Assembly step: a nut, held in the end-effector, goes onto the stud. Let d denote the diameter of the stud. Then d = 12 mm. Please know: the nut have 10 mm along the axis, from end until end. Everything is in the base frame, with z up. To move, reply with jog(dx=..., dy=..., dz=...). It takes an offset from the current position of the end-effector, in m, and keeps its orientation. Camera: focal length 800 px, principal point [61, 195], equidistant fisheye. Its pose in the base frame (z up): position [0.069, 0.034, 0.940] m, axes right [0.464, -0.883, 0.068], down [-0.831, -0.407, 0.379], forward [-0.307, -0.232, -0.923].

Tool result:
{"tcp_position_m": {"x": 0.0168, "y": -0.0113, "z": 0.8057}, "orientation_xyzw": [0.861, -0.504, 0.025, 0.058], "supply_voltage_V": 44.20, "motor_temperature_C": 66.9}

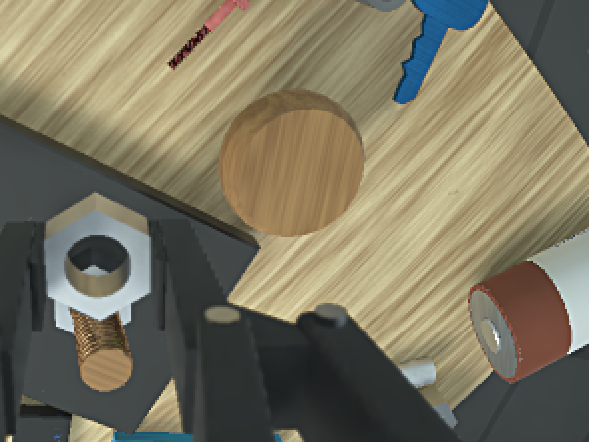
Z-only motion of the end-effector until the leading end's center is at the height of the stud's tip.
jog(dx=0.0000, dy=0.0000, dz=-0.0035)
